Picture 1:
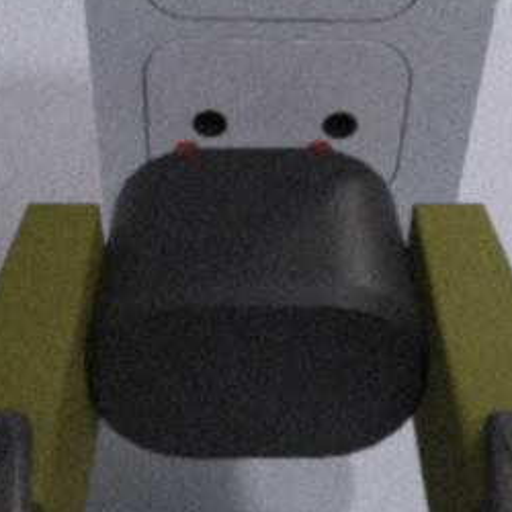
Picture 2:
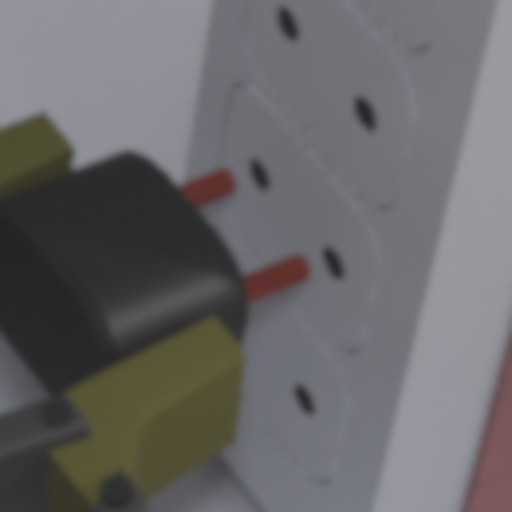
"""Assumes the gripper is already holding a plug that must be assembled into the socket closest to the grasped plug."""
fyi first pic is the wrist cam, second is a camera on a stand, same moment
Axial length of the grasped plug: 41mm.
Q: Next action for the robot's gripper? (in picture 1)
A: Swing the plug's rear end 6° further from the camera, pivoting on its leading end. Shift the plug 3.3 mm to the right and 2.5 mm nearer to the camera. Then guide it straight in.
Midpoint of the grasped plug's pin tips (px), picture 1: [253, 150]
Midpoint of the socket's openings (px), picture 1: [274, 124]
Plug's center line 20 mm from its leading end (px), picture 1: [254, 246]
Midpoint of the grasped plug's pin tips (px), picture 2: [266, 222]
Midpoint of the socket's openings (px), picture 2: [296, 218]
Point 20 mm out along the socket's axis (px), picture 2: [182, 272]
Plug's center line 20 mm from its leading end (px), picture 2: [155, 267]
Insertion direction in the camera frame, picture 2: [0.86, -0.41, 0.29]
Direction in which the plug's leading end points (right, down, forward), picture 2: [0.85, -0.36, 0.38]
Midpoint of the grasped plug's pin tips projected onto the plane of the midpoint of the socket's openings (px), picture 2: [281, 215]
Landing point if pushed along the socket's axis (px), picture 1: [253, 138]
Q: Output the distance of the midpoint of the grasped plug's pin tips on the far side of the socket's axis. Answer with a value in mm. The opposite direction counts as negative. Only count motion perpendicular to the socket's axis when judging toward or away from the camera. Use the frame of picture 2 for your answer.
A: 3.9
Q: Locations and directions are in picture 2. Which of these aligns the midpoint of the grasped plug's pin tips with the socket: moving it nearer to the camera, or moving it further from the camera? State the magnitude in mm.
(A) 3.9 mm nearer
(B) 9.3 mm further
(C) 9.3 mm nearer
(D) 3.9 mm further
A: A
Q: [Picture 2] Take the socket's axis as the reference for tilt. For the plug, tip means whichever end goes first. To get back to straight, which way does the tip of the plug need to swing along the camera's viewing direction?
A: Toward the camera
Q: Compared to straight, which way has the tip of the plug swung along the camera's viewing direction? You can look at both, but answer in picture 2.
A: Away from the camera
